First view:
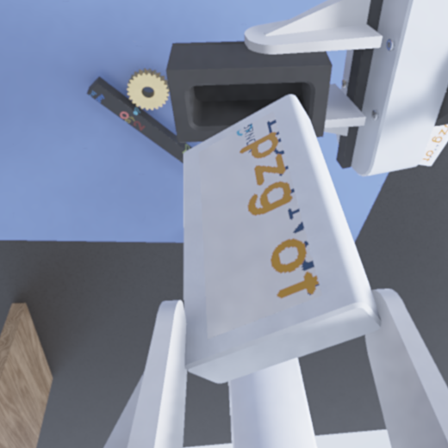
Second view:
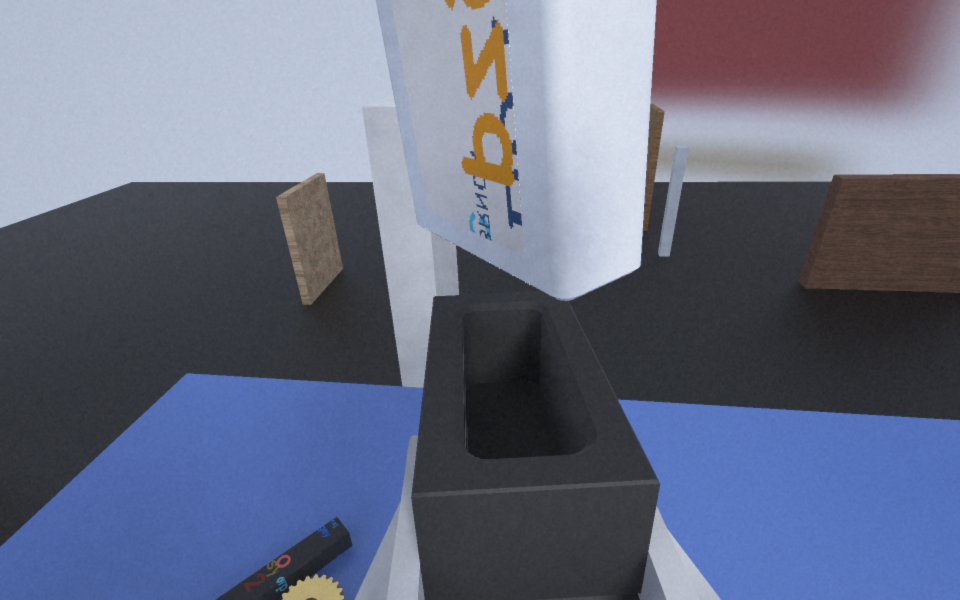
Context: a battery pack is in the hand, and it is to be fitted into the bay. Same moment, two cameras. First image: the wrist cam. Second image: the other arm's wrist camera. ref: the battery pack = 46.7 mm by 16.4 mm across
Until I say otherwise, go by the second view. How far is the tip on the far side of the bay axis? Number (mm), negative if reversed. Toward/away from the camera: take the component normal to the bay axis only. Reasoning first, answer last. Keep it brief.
The second view: tip at (510, 243), bay at (511, 359)
The first view: tip at (245, 138), bay at (250, 106)
Let g be the gap along the axis, d the offset away from the second view's camera, and s the offset to the right in the second view
s ≈ 0.0 mm
In the second view it looks 20.7 mm out along the axis: 0.84 g + 0.54 d = 20.7
In the first view it looks -2.9 mm across the axis (right is positive): -0.99 d + 0.17 s = -2.9
Solving: g = 22.8 mm, d = 2.9 mm
Final answer: 2.9

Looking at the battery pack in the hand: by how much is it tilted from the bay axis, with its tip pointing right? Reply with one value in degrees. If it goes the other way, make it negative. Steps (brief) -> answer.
Tip at (510, 243)
30 mm back along its center line: (494, 56)
If it were straight, that would be at (509, 55)
The difference has a component of 14.7 px left
At about 6.65 px/mm, that's 14.7 / 6.65 = 2.2 mm
Its tail end leans asin(2.2 / 30) = 4° that way, so its tip points right
Final answer: 4

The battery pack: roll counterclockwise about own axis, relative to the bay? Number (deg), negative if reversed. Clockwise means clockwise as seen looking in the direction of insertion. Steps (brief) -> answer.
Across its tip, its midline runs from (476, 256) to (542, 231)
Matched to the bay, that would run from (470, 248) to (551, 238)
So it's rolled about 30° counterclockwise
Final answer: 30

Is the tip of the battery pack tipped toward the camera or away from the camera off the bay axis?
away

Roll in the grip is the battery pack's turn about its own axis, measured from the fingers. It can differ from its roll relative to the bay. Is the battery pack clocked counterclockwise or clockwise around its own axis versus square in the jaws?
counterclockwise
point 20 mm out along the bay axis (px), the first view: (253, 134)
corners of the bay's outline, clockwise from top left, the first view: (187, 87), (312, 83), (308, 124), (192, 128)
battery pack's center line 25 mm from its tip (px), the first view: (254, 186)
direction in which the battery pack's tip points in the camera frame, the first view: [-0.13, -0.72, 0.68]
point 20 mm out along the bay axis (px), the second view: (510, 263)
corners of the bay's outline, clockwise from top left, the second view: (461, 306), (539, 302), (593, 446), (464, 453)
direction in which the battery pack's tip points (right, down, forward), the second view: [0.12, 0.87, 0.49]
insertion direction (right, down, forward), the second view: [0.04, 0.90, 0.43]
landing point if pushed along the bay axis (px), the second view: (511, 351)
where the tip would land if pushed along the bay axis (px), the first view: (243, 106)
